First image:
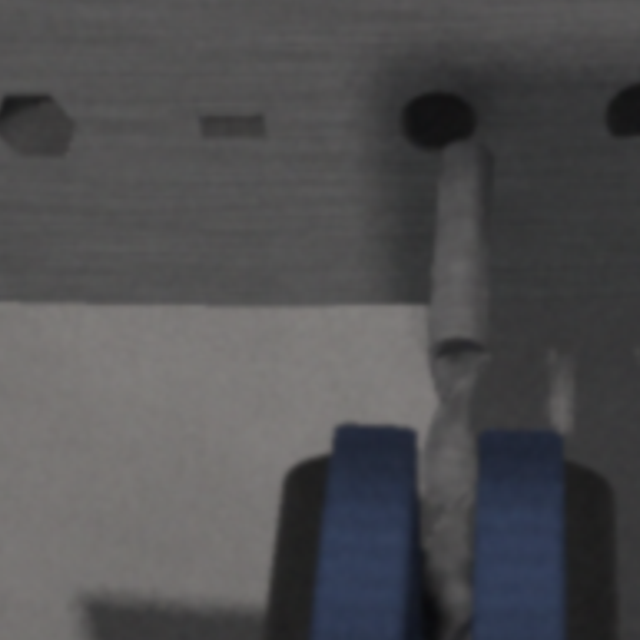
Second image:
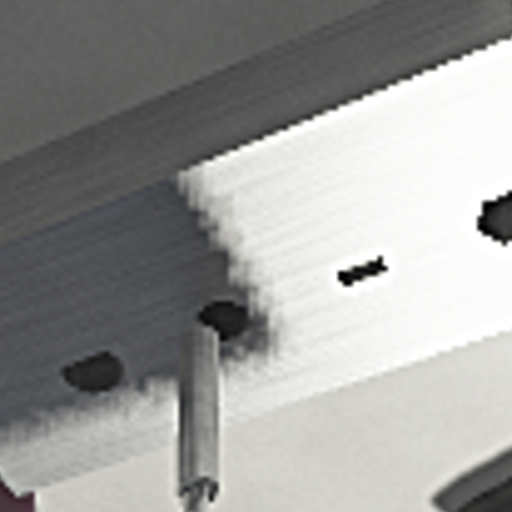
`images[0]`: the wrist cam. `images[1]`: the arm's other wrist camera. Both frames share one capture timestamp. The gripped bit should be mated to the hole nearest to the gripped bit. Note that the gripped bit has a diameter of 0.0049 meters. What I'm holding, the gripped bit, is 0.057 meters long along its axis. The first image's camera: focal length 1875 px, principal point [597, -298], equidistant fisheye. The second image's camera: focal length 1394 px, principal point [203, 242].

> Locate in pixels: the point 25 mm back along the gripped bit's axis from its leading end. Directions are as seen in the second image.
[197, 490]
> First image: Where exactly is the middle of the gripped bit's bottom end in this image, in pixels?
[467, 157]
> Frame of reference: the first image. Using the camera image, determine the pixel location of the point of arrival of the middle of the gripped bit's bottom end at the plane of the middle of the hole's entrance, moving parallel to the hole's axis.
[468, 136]
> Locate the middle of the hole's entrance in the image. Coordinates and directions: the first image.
[439, 123]
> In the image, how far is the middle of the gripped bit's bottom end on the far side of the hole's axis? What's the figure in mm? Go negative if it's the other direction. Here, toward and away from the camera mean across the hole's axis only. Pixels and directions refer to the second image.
-0.4
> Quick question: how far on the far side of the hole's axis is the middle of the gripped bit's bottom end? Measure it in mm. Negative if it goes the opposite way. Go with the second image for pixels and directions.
-0.4
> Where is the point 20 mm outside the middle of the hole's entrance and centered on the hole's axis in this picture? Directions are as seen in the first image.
[428, 275]
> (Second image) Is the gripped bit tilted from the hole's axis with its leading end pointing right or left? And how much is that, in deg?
right, 0.3 deg
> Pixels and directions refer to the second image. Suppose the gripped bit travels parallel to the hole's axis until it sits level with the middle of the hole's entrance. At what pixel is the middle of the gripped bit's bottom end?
[199, 320]
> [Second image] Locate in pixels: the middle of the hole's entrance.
[223, 323]
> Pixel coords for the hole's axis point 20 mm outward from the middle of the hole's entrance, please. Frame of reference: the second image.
[224, 439]
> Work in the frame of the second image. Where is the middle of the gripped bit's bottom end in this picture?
[199, 336]
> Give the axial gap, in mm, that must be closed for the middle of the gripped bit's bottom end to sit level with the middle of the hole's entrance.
2.9 mm
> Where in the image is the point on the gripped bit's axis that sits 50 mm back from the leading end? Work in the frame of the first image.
[449, 607]
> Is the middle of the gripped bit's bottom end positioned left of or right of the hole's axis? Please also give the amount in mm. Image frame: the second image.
left, 3.0 mm
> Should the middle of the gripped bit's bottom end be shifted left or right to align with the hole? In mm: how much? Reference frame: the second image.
right, 3.0 mm
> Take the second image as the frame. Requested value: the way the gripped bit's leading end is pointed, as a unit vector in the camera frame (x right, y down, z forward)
[0.01, -0.64, 0.77]
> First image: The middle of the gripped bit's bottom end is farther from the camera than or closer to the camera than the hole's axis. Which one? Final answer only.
farther
